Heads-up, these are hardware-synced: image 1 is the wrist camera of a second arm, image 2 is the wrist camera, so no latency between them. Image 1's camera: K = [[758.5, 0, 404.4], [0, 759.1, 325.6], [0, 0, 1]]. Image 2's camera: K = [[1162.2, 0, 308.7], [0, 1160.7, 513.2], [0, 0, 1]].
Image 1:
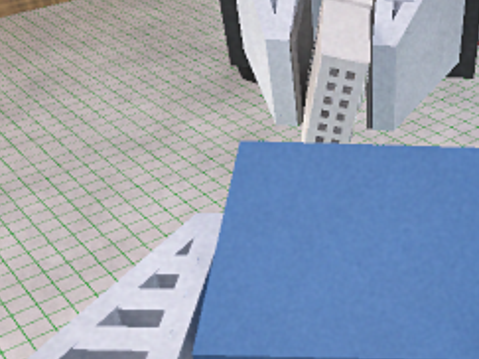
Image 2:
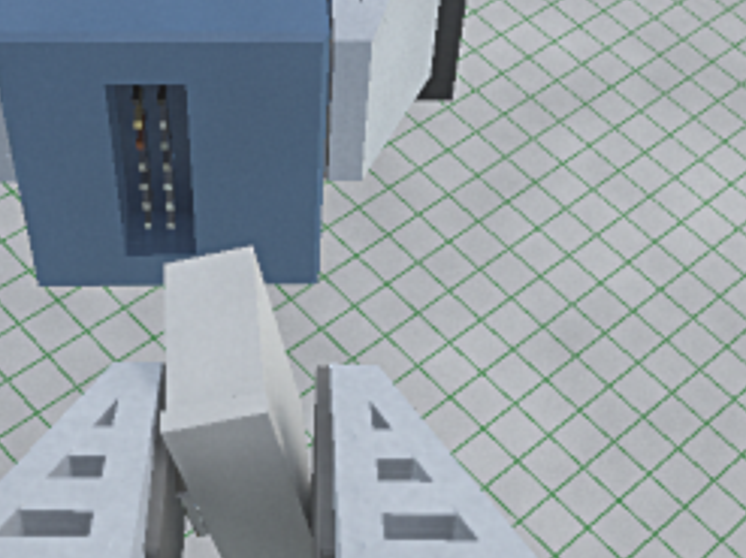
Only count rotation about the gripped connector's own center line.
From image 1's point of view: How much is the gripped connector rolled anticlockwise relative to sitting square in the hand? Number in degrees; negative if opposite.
-13
